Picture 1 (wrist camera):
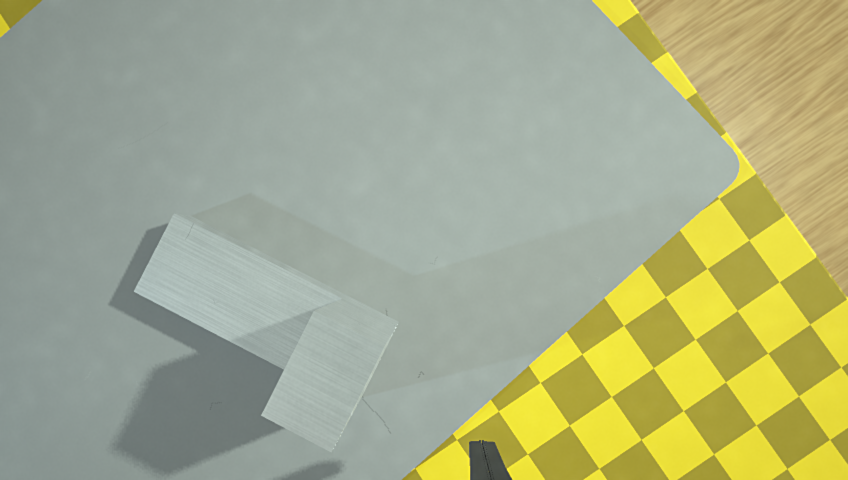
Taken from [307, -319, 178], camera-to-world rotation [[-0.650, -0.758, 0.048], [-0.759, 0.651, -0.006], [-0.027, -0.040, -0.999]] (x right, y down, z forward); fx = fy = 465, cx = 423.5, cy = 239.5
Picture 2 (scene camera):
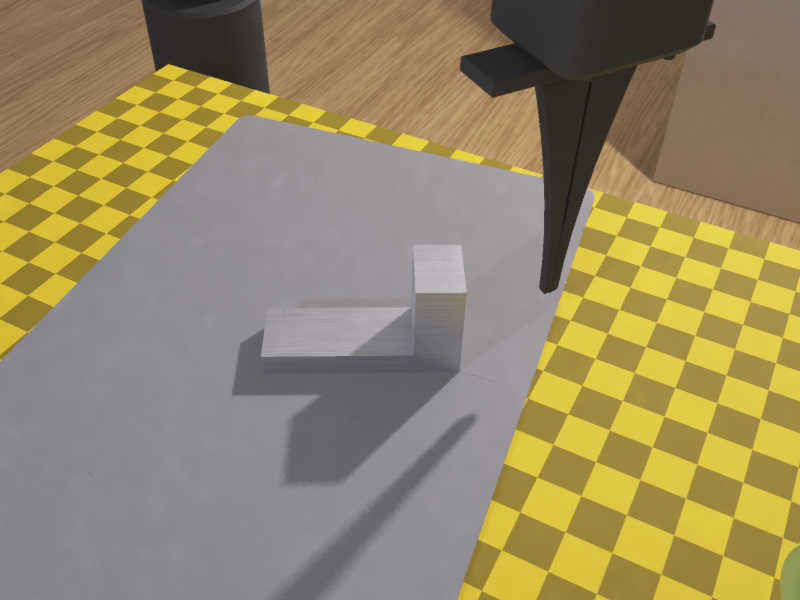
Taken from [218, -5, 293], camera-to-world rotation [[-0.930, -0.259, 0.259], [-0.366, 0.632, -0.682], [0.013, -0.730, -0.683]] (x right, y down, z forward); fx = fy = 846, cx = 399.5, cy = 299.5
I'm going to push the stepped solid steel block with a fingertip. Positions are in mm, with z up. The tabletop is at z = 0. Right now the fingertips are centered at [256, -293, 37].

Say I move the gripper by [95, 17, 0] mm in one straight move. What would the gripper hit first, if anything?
The stepped solid steel block
